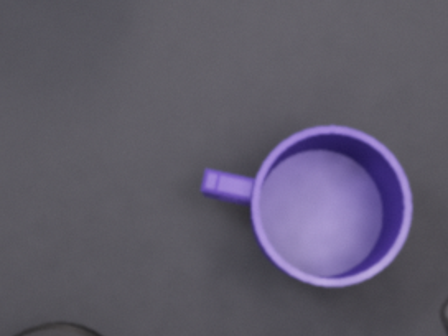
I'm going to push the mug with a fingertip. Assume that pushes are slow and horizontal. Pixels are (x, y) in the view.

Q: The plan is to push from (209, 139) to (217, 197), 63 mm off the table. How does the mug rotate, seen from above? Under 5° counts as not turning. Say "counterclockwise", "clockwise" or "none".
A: counterclockwise
